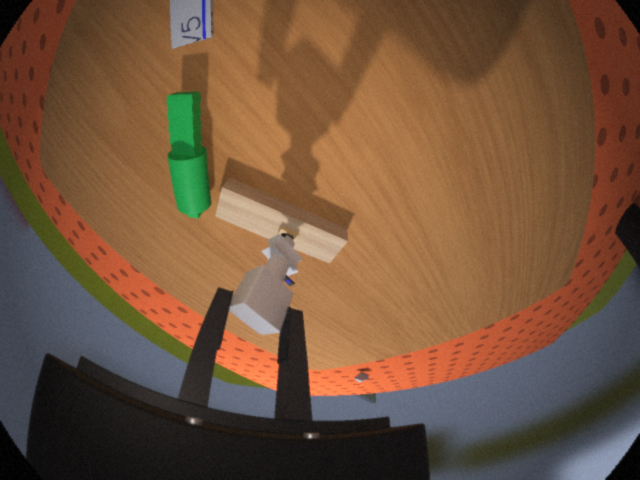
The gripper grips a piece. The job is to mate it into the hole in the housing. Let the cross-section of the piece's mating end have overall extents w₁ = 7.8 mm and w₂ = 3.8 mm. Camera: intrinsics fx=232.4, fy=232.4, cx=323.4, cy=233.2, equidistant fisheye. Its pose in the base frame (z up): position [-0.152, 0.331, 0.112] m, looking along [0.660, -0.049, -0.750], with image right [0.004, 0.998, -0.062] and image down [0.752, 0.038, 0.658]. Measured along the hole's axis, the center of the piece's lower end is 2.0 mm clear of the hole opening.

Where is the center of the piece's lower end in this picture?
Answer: (290, 240)
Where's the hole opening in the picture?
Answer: (287, 236)
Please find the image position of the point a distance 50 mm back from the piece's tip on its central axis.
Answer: (257, 311)
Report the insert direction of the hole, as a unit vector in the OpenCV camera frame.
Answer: [0.06, -0.66, 0.75]
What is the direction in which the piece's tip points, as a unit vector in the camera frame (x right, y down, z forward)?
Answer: [0.19, -0.60, 0.77]
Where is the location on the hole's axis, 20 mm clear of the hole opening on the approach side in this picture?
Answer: (280, 262)
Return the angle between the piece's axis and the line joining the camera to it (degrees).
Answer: 44 degrees
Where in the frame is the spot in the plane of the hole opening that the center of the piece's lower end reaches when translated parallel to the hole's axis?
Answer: (290, 237)
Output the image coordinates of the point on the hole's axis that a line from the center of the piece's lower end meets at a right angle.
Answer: (286, 238)
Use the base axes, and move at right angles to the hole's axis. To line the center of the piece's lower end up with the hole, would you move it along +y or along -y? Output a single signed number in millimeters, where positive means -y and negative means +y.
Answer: +1.9
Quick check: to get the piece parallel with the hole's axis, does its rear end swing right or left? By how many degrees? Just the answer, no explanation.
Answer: Right, 8 degrees
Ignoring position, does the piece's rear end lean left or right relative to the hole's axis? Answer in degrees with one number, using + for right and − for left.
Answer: -8
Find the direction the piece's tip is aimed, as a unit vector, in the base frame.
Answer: [0.06, 0.13, -0.99]
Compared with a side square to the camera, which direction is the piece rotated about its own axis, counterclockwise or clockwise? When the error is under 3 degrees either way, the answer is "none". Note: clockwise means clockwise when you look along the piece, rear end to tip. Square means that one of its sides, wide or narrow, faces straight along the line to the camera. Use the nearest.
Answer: Clockwise
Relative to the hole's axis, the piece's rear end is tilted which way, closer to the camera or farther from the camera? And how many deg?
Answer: Closer, 1 degree
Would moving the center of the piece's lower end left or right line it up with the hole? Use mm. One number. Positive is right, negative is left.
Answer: -2.0
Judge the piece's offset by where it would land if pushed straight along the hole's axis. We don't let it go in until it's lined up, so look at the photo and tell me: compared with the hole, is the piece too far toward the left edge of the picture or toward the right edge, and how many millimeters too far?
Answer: Toward the right edge, 2.0 mm
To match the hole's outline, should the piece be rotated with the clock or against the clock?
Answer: against
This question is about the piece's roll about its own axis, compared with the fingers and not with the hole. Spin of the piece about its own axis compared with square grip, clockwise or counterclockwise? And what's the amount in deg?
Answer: Clockwise, 27 degrees
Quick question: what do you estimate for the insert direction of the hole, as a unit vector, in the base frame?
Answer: [0.00, 0.00, -1.00]
